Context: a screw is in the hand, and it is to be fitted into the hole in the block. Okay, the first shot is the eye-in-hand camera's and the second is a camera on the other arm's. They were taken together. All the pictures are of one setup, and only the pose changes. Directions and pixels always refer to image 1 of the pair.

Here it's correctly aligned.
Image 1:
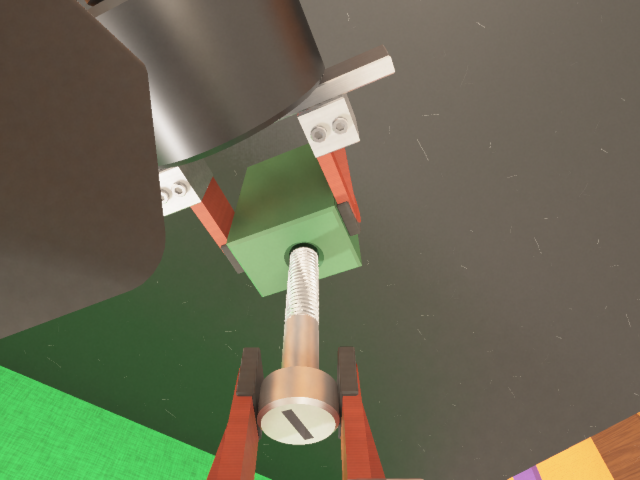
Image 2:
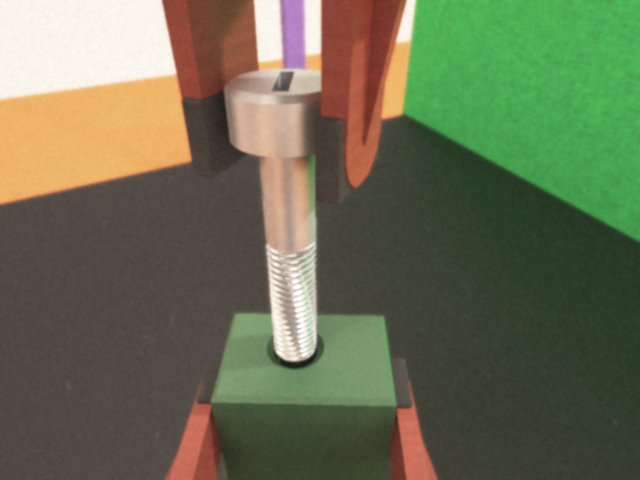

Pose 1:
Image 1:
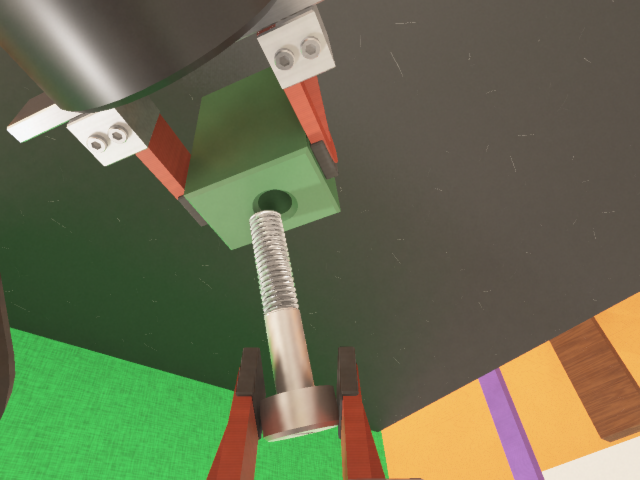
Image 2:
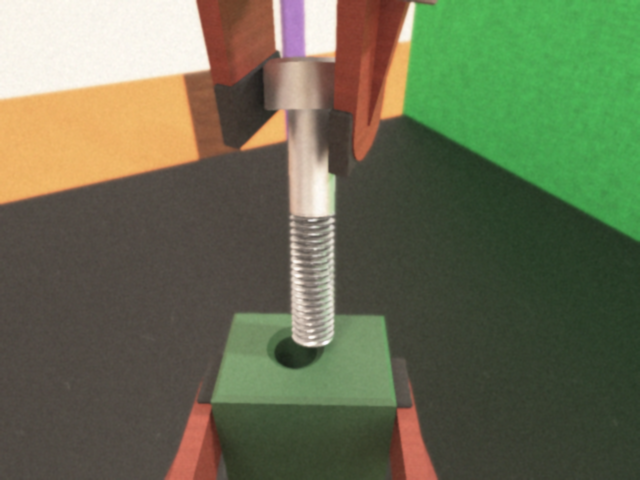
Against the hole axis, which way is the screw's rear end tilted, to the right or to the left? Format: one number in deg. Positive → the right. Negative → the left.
+8
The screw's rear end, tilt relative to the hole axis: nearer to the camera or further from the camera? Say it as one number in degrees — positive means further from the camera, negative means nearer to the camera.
+15
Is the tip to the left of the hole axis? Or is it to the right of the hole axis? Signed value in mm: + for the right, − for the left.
-4
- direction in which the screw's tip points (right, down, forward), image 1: [-0.21, -0.87, 0.44]
